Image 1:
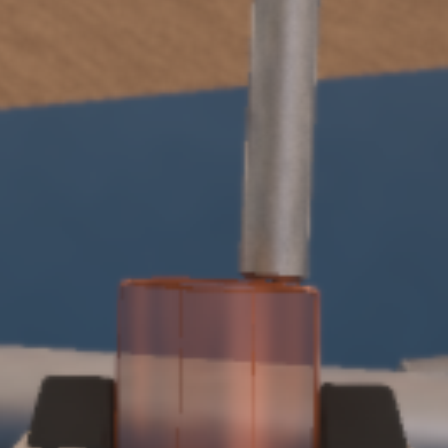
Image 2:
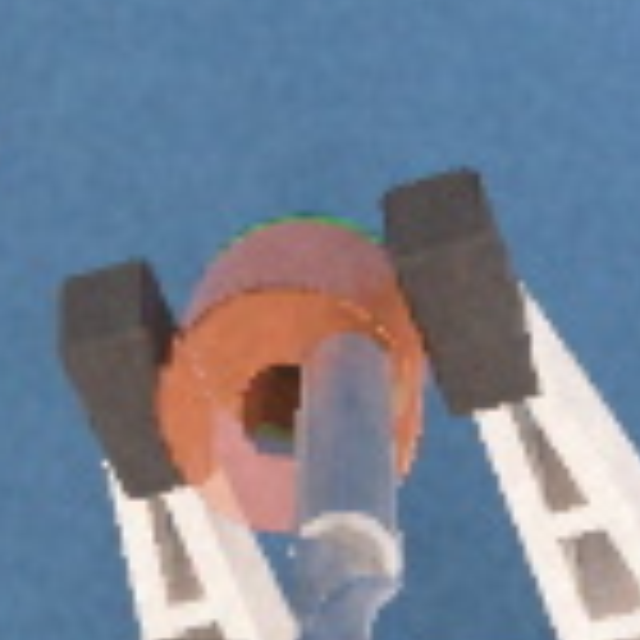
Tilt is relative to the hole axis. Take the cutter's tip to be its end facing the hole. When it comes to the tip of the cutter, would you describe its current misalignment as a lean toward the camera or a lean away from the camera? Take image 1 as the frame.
Away
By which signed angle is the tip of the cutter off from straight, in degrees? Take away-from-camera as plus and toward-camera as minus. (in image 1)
+4°
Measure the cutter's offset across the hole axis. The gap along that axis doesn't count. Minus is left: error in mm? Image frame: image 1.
5 mm
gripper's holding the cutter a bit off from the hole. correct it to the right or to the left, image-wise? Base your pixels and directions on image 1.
to the left
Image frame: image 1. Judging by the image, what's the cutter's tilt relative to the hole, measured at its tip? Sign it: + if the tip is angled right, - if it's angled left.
-2°
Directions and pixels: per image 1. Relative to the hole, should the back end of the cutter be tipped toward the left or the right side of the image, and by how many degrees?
Toward the left side, 2 degrees
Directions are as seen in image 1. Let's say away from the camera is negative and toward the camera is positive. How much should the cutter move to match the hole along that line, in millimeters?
+2 mm
